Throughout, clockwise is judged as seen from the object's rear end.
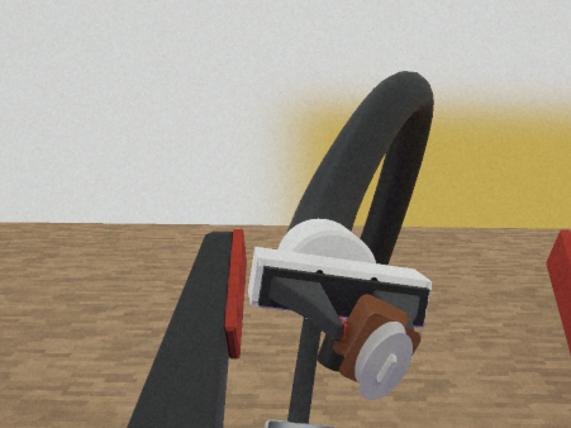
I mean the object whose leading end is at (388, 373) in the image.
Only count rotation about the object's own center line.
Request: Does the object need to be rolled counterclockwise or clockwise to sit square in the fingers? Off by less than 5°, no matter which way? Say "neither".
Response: clockwise

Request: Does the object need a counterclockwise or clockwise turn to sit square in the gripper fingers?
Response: clockwise

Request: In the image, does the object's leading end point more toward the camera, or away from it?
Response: toward
